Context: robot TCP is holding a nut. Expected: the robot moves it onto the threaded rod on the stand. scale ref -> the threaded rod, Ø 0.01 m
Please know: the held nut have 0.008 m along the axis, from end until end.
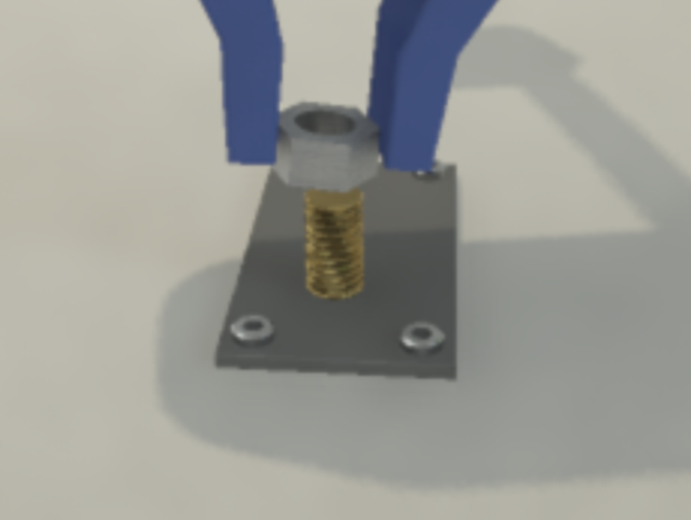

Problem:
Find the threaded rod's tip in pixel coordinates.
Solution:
[333, 193]

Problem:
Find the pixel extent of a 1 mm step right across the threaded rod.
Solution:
6.0

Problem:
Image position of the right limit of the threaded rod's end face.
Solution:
[362, 193]

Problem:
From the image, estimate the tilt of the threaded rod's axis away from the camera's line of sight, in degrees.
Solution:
64°

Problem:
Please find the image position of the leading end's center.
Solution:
[321, 169]

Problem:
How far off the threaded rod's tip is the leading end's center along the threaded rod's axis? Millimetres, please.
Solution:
4.4 mm

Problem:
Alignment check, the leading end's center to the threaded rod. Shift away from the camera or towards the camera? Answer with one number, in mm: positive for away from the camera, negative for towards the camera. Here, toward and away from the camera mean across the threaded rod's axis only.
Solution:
-0.2

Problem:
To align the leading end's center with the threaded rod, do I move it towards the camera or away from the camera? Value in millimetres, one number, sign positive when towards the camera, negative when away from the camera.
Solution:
0.2

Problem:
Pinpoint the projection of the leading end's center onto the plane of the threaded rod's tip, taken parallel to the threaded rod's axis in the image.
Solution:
[321, 193]

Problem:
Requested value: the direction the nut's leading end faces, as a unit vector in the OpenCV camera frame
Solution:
[-0.06, 0.93, 0.35]

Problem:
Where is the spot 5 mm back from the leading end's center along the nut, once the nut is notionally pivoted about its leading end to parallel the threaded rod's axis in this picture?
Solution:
[320, 142]

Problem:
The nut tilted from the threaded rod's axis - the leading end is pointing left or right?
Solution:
left

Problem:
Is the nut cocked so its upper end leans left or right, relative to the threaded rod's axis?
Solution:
right
